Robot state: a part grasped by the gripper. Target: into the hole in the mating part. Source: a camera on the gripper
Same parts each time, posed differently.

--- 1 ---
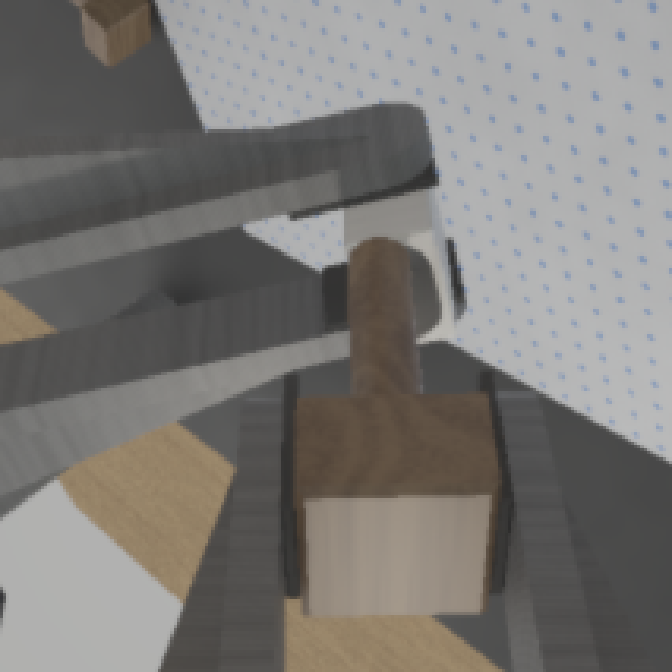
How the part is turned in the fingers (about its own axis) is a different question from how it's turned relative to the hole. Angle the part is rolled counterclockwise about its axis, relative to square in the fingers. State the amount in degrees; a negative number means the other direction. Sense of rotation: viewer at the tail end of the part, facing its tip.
0
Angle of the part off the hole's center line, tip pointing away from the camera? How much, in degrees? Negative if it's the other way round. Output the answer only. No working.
0
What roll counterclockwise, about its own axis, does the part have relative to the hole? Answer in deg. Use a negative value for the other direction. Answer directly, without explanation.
-13
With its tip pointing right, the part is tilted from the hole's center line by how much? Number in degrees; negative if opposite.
0
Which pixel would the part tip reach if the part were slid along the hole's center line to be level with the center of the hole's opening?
x=378, y=281

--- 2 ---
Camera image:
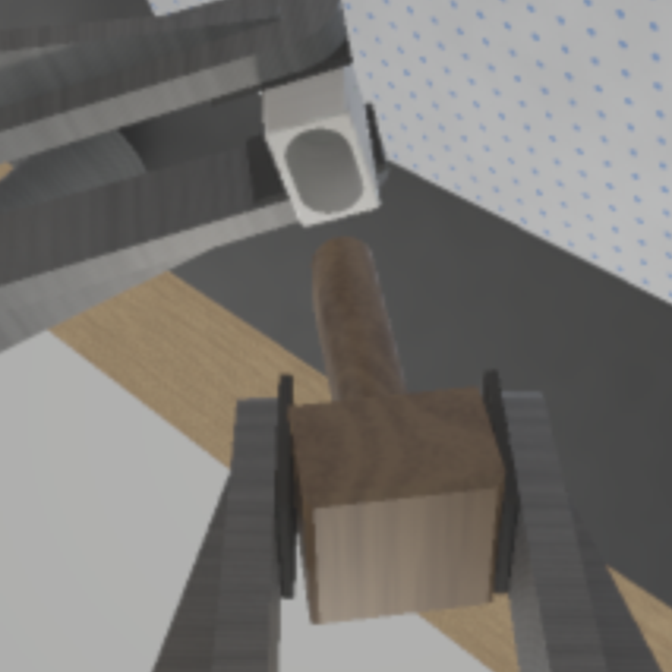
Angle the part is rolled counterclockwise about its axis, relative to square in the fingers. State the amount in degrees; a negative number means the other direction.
+1
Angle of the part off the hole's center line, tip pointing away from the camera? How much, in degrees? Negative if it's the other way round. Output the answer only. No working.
+9
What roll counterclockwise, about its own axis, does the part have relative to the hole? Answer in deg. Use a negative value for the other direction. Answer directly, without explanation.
-15
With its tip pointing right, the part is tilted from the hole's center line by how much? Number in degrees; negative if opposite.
-3
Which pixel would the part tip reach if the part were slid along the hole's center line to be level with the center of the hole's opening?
x=331, y=188

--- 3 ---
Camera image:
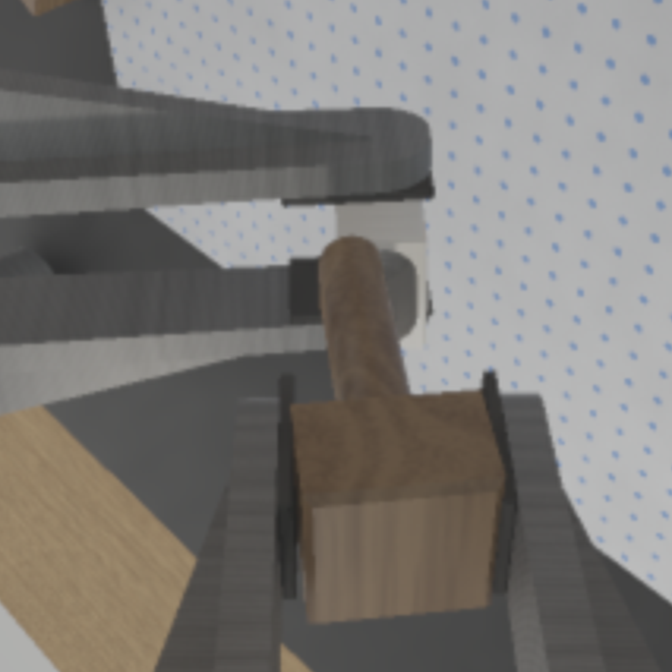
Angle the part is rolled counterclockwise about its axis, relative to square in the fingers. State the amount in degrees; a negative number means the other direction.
0
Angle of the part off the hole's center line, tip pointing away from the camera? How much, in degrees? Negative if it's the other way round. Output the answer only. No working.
-1
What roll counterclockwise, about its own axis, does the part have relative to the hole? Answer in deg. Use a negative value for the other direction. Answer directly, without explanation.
-1
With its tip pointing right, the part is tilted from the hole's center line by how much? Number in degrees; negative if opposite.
-5
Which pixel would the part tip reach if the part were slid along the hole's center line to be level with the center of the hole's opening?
x=349, y=278

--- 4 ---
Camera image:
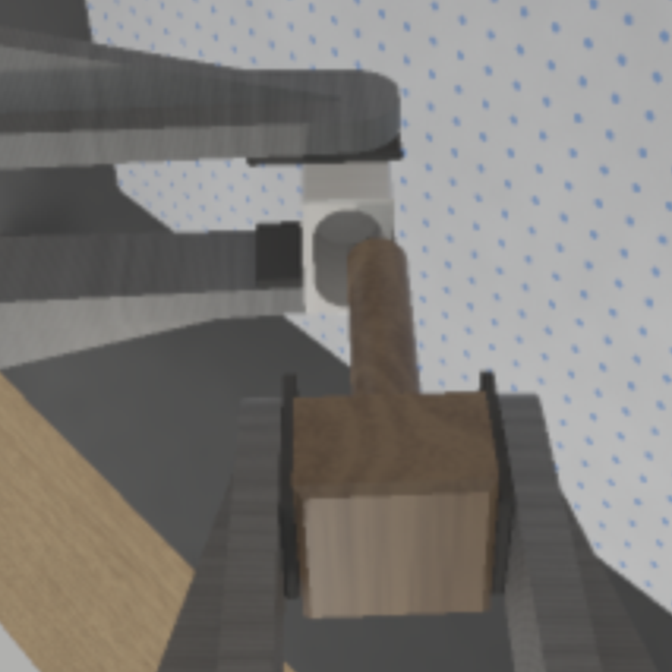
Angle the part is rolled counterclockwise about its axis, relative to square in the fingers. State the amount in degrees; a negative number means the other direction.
+1
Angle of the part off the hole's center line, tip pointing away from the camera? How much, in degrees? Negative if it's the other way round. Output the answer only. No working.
0
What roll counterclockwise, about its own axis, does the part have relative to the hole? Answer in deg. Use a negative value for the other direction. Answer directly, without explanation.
+1
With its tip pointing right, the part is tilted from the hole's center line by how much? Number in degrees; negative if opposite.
0
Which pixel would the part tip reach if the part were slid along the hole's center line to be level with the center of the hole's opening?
x=376, y=272

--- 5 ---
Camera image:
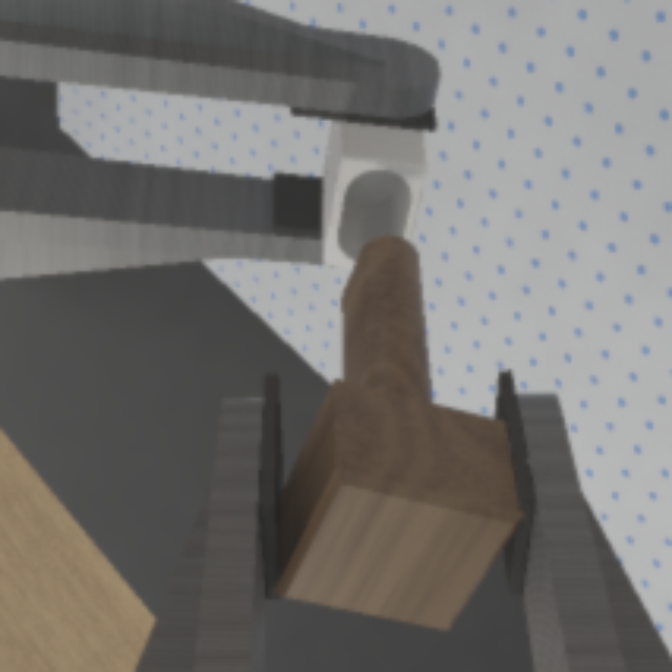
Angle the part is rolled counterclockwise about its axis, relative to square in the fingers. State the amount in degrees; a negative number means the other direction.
-20
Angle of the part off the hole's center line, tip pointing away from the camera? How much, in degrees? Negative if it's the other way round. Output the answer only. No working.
0
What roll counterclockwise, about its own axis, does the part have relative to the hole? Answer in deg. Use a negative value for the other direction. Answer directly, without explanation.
-10
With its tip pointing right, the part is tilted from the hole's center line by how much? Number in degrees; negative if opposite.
0
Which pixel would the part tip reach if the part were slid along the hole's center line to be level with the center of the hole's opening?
x=376, y=220

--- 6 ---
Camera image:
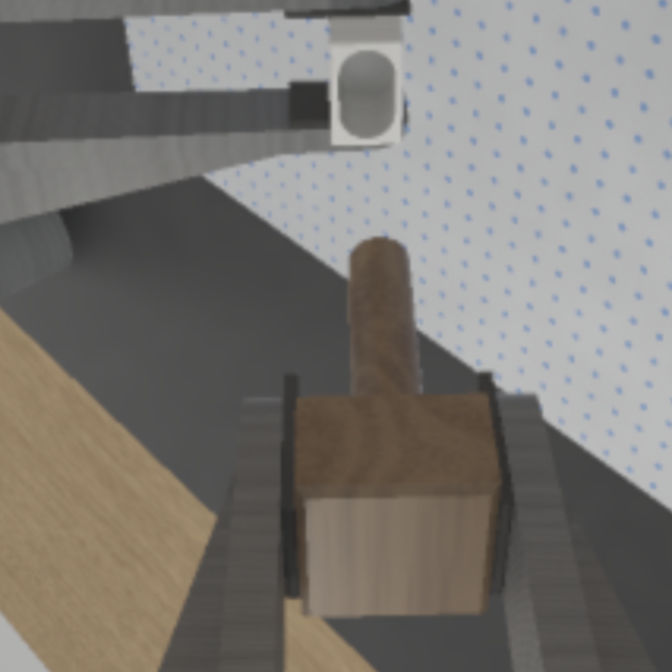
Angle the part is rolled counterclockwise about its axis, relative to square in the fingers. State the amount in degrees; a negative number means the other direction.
0
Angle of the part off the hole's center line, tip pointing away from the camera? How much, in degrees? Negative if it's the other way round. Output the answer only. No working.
0
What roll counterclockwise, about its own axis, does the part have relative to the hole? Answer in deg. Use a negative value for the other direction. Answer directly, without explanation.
0
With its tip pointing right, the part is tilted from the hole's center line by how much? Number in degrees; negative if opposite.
0
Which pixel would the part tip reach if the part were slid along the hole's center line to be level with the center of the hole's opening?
x=367, y=95

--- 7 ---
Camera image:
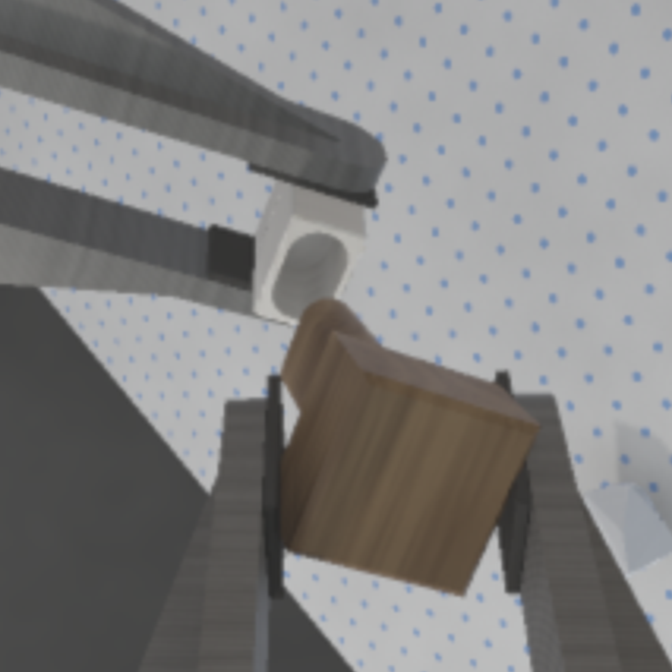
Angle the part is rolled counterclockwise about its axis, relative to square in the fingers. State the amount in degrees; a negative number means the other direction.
-23
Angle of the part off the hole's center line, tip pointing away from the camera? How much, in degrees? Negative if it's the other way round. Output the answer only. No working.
+17
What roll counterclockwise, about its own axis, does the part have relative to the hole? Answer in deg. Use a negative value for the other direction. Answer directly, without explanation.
-3
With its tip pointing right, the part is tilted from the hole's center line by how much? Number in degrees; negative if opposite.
-11
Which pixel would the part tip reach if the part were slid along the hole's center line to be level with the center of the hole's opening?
x=314, y=266

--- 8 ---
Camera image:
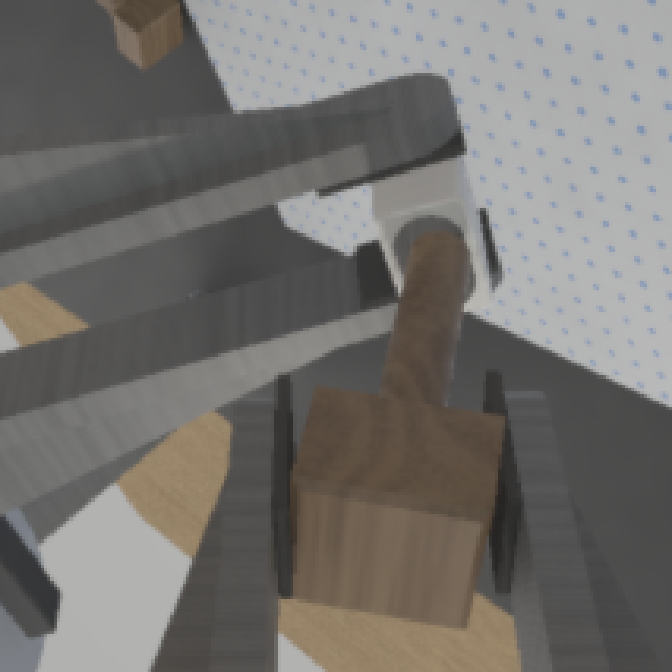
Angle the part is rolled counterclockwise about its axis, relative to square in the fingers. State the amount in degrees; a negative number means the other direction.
-4
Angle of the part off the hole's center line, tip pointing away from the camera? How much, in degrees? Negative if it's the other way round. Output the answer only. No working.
-1
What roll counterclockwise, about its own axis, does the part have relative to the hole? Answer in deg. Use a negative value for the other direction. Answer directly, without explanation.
-22
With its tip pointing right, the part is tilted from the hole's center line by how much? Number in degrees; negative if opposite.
+11
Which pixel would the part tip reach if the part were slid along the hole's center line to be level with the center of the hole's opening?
x=436, y=267
